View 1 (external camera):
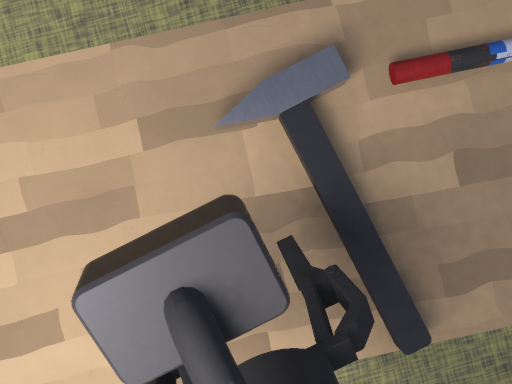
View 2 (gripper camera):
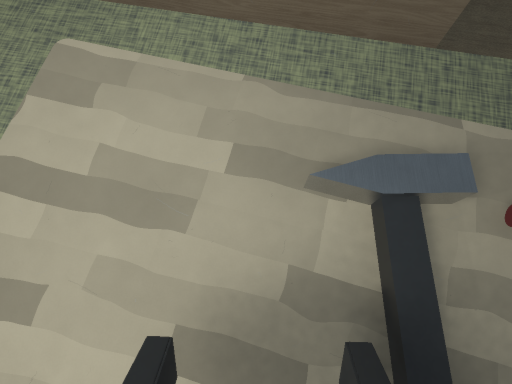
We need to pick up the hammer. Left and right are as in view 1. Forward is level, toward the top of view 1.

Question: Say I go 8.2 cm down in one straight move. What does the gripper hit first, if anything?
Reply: The table
